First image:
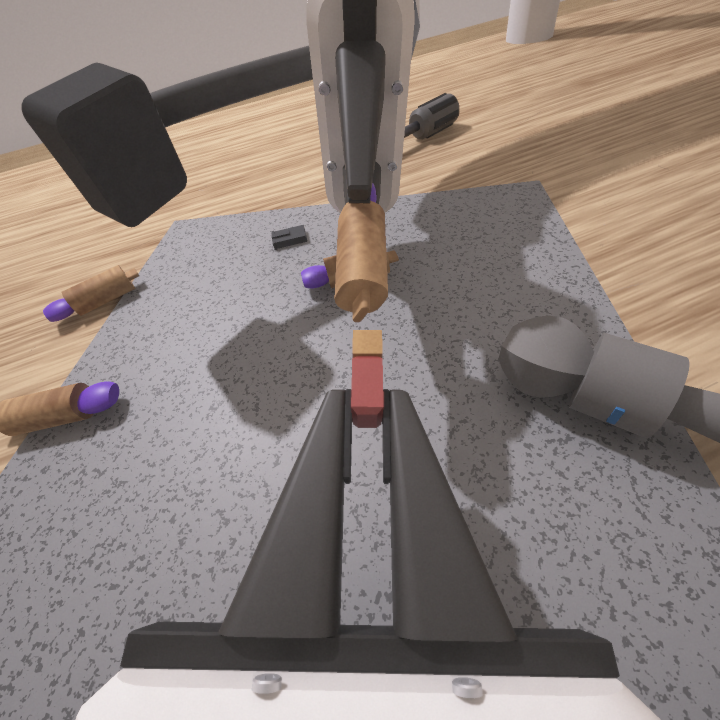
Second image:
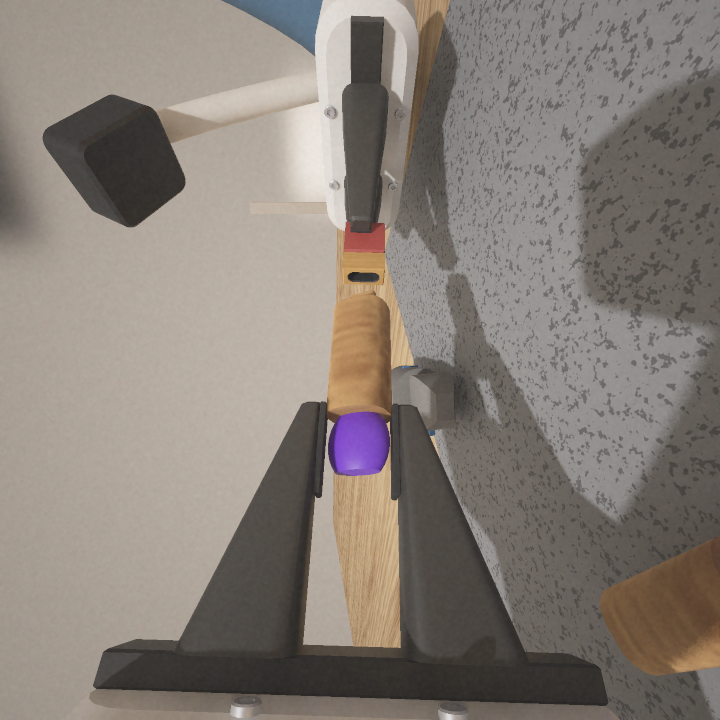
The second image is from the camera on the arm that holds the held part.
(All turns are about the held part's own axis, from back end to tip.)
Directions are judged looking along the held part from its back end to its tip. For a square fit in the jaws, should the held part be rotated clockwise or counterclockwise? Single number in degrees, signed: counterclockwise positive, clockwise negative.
-25
